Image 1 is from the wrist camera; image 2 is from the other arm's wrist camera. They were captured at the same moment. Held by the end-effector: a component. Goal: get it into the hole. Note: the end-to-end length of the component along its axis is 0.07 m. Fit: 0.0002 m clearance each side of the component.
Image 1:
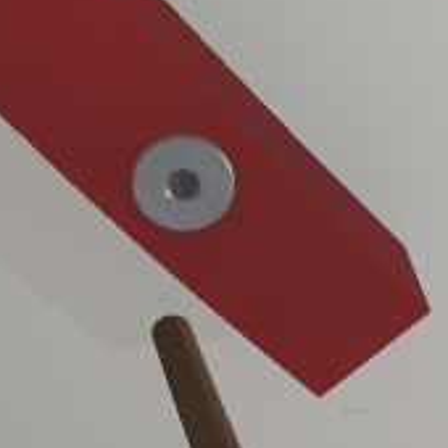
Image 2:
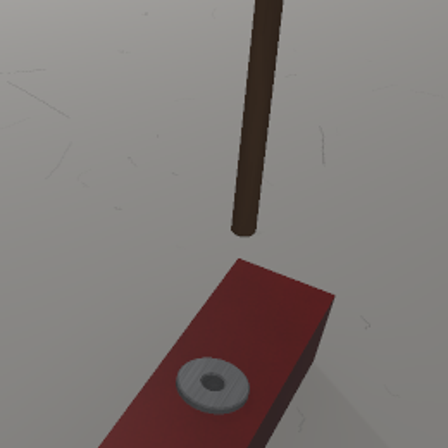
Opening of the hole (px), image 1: x=183, y=186
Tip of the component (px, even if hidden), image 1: x=170, y=329
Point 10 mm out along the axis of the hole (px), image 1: x=182, y=215
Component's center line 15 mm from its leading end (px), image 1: x=198, y=403
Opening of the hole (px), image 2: x=213, y=381
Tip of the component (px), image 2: x=243, y=233
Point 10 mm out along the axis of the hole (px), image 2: x=221, y=350
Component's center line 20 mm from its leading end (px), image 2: x=253, y=138
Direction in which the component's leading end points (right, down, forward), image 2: [-0.01, 0.86, 0.51]
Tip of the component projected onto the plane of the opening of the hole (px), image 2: x=206, y=387
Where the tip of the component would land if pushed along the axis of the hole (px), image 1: x=174, y=172
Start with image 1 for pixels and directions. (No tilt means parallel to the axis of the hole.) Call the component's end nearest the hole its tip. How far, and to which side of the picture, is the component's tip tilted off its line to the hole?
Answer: 11.7° to the left
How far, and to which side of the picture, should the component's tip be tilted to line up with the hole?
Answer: 11.7° to the right
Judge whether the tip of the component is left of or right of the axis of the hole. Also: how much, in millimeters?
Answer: 1.5 mm left
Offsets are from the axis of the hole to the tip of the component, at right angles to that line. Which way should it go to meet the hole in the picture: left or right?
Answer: Right
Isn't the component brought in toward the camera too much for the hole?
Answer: Yes
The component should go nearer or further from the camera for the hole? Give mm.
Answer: Further, 2.5 mm.
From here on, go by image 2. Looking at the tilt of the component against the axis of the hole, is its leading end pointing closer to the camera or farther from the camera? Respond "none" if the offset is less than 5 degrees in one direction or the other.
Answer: Closer
